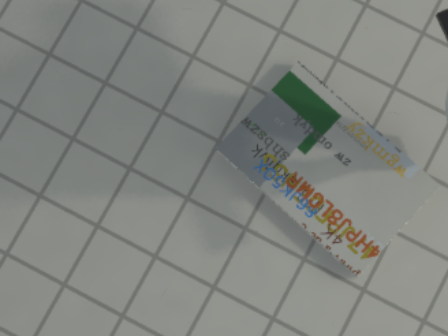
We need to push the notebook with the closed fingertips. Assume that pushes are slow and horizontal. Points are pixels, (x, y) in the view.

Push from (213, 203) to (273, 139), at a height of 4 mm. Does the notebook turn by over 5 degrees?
Yes
